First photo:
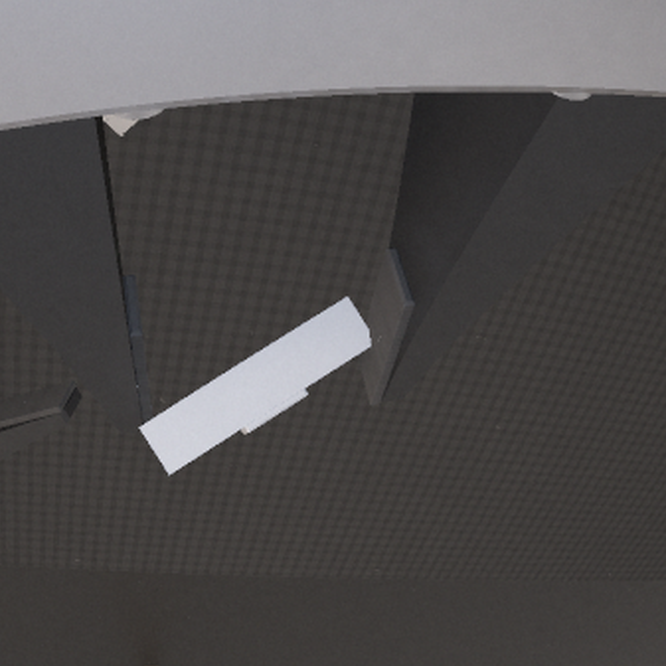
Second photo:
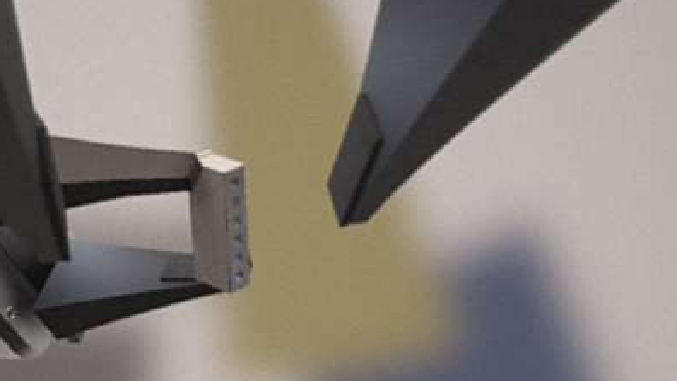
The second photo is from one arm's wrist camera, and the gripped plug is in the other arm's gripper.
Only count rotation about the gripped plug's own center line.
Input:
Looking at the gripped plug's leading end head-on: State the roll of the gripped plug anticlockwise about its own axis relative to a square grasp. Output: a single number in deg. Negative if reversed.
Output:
-25
